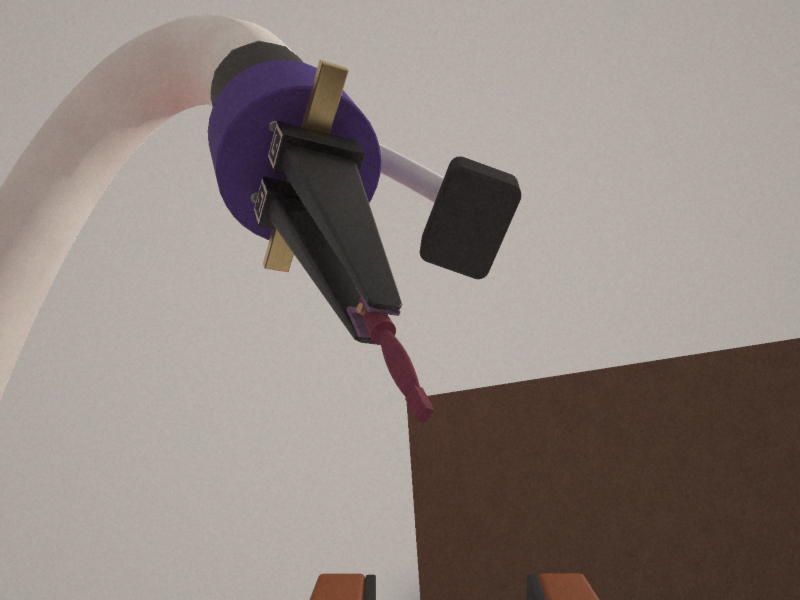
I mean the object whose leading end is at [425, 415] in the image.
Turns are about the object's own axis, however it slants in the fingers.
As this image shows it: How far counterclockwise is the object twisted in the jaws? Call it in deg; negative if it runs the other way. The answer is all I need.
-12.9
